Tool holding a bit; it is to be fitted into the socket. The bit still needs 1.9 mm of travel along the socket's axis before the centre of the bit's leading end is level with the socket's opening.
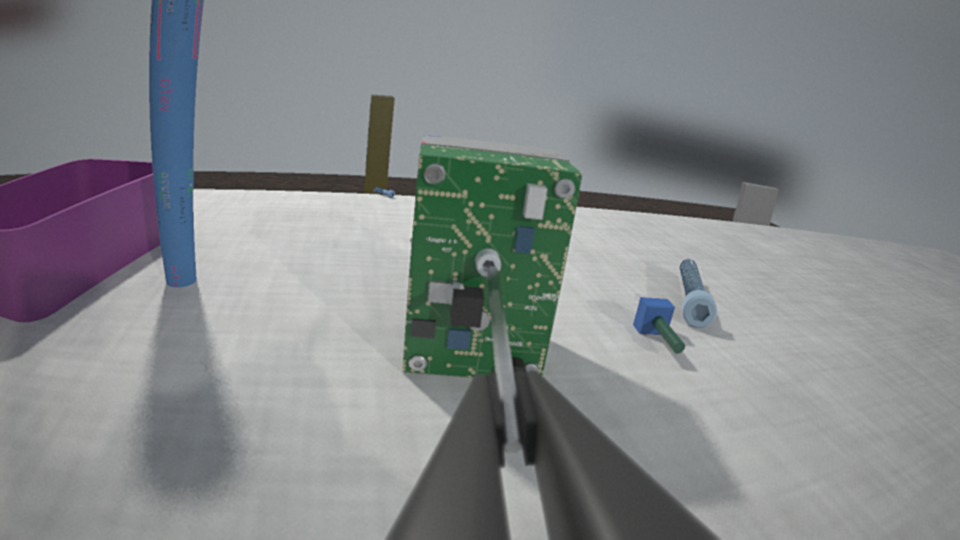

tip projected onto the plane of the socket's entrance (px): x=492, y=268
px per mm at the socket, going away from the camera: 2.9
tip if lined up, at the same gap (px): x=489, y=268
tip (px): x=492, y=270

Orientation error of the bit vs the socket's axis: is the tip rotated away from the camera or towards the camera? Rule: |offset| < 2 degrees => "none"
none
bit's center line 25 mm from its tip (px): x=496, y=305

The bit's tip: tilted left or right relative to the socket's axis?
right

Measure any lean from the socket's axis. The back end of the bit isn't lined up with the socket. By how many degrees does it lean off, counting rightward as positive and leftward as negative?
-2°

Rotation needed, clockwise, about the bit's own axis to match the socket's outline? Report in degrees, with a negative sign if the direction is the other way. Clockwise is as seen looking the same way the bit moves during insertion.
9

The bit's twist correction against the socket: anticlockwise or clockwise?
The twist correction is clockwise.

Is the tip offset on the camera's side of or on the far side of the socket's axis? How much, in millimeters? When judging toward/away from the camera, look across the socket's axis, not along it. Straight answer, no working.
1.1 mm to the far side

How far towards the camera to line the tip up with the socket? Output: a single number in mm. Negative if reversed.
1.1
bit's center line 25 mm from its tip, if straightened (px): x=500, y=305
